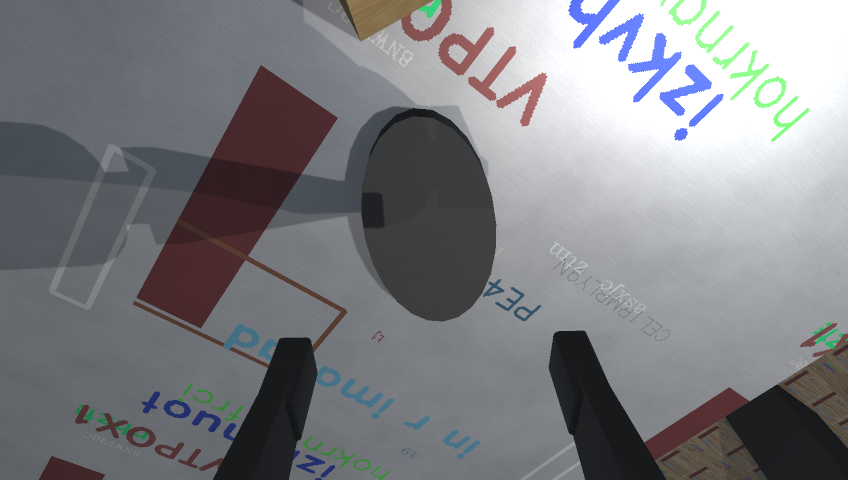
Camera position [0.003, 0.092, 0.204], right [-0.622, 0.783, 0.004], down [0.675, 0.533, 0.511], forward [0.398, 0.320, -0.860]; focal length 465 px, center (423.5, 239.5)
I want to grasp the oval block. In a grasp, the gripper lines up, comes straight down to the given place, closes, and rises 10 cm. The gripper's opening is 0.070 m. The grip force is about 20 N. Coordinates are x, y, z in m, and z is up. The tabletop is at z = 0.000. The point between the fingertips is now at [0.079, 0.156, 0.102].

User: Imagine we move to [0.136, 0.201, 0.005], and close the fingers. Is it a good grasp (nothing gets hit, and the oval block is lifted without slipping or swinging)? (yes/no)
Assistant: no

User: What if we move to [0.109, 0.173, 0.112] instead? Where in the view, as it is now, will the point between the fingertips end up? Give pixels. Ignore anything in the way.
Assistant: [416, 455]

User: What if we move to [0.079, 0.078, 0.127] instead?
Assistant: [131, 265]

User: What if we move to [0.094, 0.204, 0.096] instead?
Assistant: [513, 427]

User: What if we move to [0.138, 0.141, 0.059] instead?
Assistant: [315, 343]
